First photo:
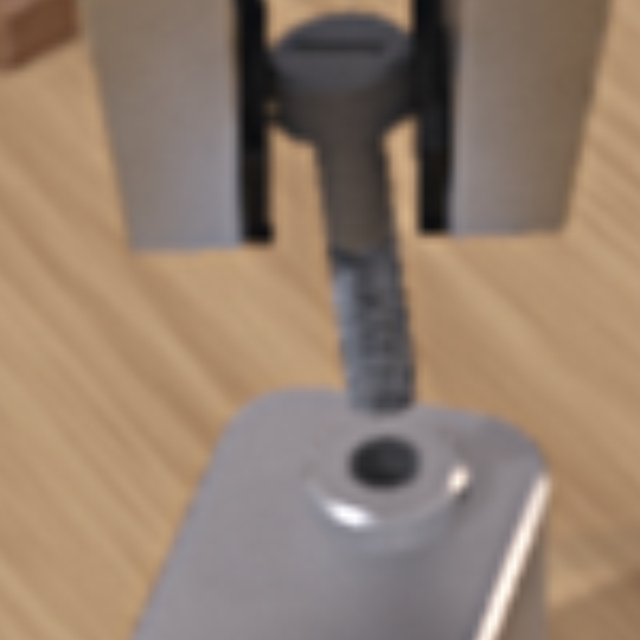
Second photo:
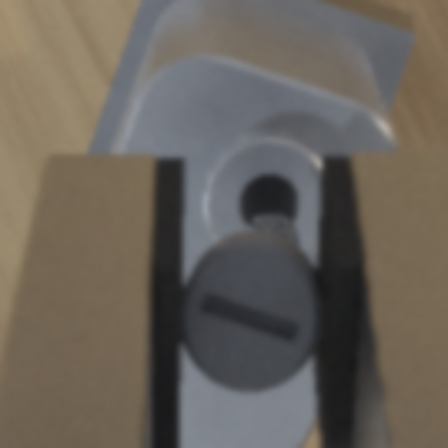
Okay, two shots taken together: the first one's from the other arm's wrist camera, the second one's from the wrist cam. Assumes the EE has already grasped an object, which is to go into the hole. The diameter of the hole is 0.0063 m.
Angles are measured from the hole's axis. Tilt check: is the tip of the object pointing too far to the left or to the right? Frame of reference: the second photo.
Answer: right
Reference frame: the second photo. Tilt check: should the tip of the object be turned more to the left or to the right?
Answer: left
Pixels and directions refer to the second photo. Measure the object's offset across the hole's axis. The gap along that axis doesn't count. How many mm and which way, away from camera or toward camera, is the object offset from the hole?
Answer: 1.2 mm away from the camera.
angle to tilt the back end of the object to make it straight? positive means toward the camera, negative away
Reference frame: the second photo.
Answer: -9°
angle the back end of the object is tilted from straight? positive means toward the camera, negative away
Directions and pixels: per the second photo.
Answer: +9°
